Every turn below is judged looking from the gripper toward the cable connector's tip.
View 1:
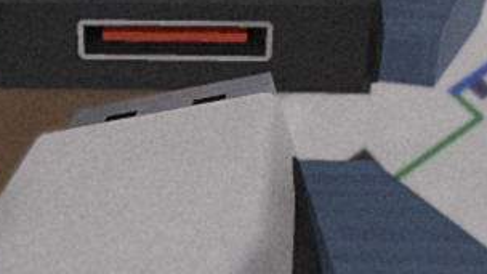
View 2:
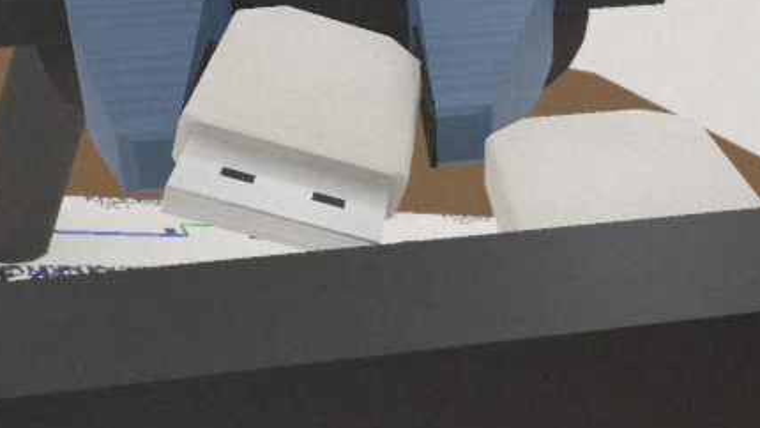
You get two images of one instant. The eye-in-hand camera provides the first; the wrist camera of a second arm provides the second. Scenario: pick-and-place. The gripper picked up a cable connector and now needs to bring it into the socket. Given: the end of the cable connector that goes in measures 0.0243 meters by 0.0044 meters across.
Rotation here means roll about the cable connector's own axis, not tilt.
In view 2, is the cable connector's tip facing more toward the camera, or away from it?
toward
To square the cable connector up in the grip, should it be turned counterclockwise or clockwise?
clockwise
